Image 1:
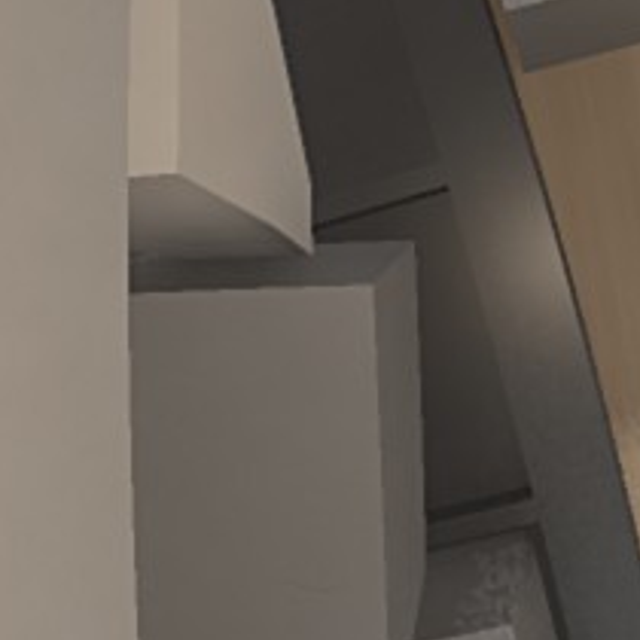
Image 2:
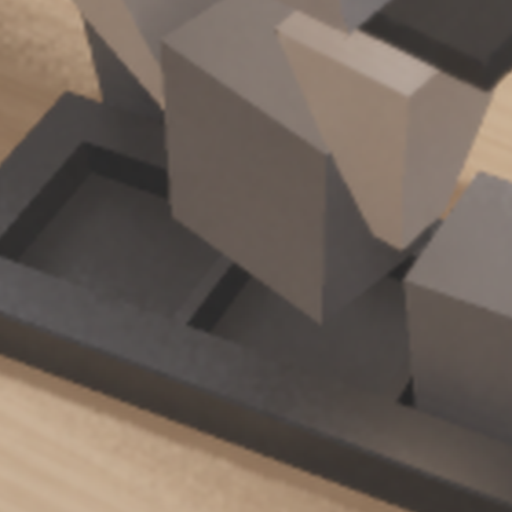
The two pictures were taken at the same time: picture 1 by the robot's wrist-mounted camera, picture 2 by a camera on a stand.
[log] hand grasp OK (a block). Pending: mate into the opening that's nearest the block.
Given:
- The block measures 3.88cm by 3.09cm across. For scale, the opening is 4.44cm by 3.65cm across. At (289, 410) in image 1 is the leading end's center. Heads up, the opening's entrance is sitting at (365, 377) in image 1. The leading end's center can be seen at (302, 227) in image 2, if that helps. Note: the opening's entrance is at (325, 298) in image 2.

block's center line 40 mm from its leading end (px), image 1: (200, 522)
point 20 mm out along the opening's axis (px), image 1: (334, 395)
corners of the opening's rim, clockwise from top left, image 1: (202, 259), (447, 184), (534, 498), (287, 556)
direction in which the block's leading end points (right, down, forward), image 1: [0.15, -0.19, 0.97]
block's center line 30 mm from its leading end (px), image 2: (303, 109)
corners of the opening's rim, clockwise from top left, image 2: (274, 207), (462, 272), (380, 396), (185, 324)
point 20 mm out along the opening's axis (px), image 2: (315, 228)
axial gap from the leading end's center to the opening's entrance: 25 mm
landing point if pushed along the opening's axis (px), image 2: (315, 313)
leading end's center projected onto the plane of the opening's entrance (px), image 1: (334, 385)

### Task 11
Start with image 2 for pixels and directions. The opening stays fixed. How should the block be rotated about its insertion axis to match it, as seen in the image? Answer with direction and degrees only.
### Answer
counterclockwise 14 degrees

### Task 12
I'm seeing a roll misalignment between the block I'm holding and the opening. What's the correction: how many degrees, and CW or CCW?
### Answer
14° CCW

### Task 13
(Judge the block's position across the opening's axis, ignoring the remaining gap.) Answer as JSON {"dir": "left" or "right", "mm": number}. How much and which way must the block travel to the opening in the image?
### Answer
{"dir": "right", "mm": 3}

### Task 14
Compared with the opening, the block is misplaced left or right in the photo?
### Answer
Left

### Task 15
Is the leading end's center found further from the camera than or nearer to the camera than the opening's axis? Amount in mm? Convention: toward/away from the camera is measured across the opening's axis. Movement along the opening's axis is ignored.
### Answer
nearer, 4 mm

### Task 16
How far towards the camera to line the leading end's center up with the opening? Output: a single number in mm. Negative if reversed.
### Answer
-4

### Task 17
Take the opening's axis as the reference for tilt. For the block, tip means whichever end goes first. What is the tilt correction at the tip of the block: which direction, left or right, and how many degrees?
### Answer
Right, 6°

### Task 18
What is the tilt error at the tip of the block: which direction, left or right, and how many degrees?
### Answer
Left, 6°

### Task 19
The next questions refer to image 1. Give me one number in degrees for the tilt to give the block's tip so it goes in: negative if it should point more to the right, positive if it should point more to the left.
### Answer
-4°
